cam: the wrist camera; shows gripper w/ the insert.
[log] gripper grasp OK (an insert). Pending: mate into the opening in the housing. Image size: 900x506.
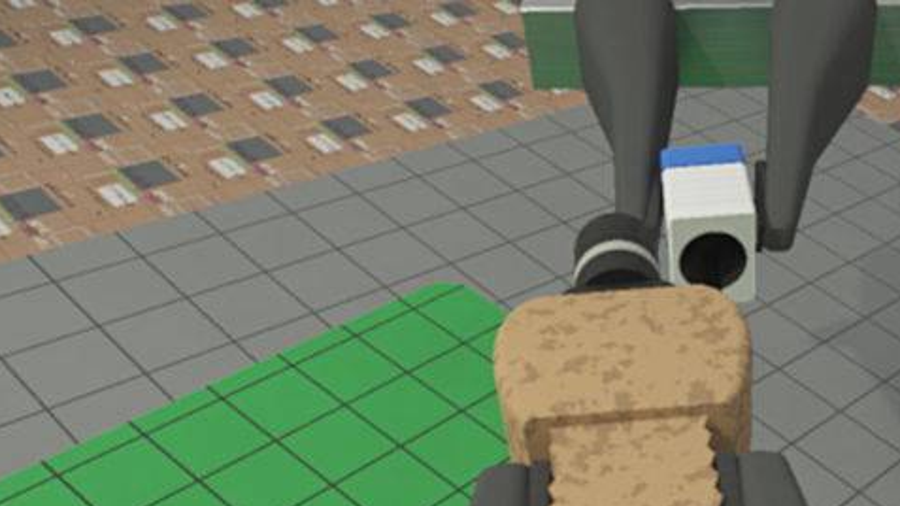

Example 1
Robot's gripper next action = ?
Tilt the insert's back end 7 degrees away from the camera, pivoting on its tip. Shift the insert 18.1 mm right and 23.7 mm away from the camera. Then guide it straight in.
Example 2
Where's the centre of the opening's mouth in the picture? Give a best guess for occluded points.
(713, 261)
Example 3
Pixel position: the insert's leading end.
(615, 250)
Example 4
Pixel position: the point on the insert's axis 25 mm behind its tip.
(621, 325)
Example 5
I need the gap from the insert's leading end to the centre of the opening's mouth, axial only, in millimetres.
28.0
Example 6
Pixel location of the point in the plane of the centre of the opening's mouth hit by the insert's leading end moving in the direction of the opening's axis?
(611, 165)
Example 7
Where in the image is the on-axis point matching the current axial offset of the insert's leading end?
(726, 347)
